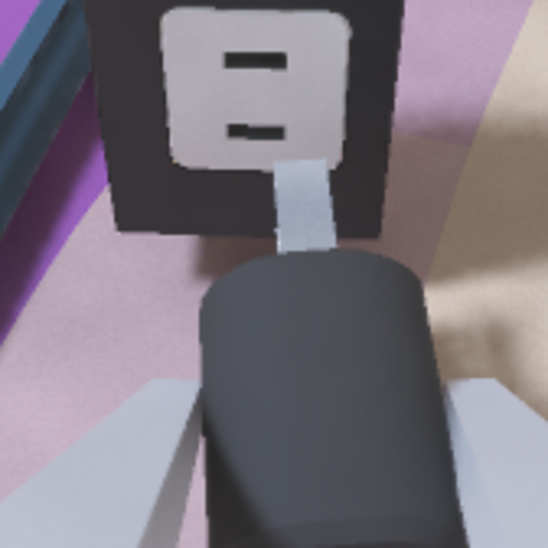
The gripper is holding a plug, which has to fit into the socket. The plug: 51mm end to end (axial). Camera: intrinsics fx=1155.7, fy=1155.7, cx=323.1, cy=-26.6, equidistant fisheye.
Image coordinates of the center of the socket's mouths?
(255, 97)

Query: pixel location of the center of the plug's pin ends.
(299, 196)

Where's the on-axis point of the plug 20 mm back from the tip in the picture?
(314, 329)

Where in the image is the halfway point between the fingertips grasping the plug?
(323, 398)

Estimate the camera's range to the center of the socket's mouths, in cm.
14.5 cm

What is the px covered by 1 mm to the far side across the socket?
5.6

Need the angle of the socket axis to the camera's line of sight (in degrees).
45

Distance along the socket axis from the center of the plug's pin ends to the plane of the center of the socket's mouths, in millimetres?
9.1 mm

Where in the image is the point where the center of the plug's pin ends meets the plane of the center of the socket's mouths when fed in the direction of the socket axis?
(300, 142)

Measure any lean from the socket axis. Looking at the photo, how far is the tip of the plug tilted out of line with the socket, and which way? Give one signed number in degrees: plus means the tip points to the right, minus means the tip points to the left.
-5°

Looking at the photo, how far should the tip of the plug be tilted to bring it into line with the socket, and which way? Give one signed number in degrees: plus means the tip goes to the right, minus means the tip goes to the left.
5°

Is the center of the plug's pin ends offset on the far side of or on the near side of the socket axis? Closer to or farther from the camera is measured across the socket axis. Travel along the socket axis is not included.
far side

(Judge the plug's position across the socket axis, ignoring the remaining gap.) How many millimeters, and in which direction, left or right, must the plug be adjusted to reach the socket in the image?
6.0 mm, left

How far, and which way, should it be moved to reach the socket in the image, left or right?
6.0 mm left

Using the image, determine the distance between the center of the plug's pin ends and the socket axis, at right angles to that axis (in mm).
9.9
